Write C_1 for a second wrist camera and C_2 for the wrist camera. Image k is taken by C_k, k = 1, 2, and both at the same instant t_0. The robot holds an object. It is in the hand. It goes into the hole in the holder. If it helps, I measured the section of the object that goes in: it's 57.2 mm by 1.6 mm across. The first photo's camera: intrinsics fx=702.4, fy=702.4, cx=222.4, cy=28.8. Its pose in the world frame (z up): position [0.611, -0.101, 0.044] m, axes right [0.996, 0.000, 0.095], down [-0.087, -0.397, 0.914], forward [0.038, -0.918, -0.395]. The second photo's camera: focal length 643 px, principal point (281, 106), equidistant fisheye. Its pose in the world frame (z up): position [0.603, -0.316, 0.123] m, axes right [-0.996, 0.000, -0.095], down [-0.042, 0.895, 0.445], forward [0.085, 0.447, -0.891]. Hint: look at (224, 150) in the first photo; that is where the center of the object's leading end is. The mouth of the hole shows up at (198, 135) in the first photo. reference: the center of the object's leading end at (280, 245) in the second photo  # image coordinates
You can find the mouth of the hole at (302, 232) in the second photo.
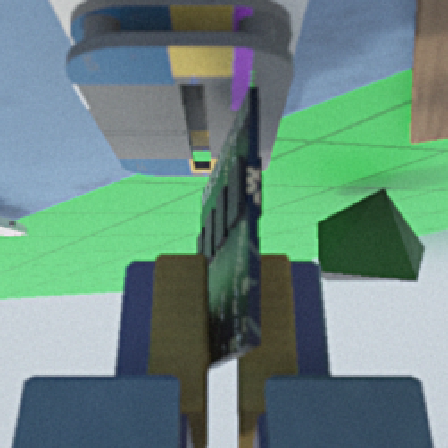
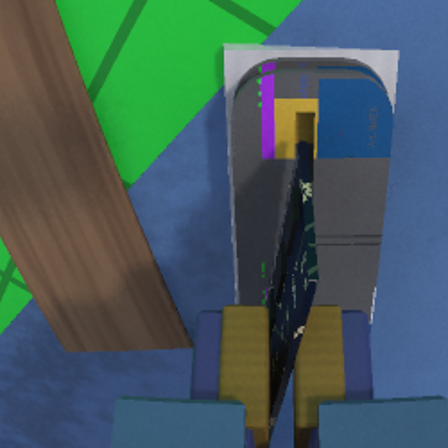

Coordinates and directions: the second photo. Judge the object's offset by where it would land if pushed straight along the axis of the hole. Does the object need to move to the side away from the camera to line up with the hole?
No

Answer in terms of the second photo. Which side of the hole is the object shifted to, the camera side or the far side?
The far side, 1.0 mm.

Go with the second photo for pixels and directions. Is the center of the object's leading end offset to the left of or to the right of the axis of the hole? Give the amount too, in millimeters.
4.9 mm left

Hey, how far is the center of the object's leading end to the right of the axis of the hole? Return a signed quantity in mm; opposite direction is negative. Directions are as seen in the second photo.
-4.9

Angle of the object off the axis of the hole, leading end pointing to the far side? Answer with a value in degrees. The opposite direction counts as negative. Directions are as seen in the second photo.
-6

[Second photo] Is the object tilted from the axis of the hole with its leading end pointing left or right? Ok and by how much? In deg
1° left

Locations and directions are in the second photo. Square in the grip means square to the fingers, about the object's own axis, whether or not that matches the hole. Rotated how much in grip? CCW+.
-9°

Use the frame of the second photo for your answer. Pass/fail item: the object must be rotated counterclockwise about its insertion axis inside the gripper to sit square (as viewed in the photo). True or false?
True

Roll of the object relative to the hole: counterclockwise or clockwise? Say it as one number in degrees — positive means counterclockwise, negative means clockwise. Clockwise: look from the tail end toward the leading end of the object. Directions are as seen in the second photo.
-9

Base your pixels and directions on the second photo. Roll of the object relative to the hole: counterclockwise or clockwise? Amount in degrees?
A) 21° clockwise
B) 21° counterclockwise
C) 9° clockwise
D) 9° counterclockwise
C
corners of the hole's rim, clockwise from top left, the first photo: (178, 83), (204, 83), (211, 169), (193, 169)
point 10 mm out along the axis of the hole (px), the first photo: (197, 189)
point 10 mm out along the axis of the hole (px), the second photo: (303, 261)
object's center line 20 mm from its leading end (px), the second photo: (282, 317)
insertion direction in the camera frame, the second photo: [0.00, -0.45, 0.89]
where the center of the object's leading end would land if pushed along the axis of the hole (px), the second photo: (280, 236)
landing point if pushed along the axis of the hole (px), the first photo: (224, 133)

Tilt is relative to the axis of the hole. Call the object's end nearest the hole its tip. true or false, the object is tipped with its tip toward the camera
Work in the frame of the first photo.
false

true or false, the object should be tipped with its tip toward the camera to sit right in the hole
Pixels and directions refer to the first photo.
true

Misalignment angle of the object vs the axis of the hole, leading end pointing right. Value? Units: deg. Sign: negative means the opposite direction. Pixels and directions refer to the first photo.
1

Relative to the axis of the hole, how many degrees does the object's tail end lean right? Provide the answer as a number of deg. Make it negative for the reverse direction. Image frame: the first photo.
-1
